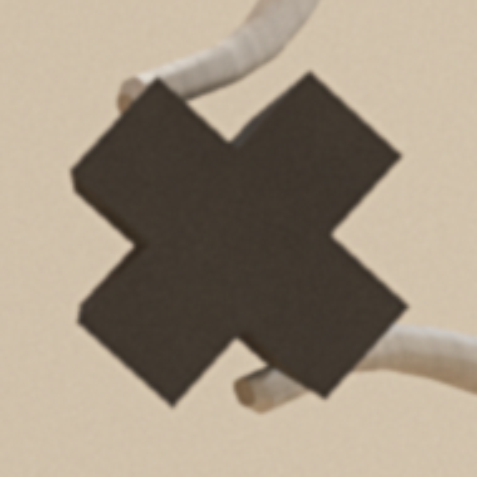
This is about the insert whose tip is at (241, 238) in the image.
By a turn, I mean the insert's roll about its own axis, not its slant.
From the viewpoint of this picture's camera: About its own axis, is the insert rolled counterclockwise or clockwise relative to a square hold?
counterclockwise
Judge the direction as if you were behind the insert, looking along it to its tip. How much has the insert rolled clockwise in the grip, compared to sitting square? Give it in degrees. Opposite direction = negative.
25
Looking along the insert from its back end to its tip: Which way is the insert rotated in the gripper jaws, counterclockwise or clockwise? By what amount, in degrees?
25° clockwise
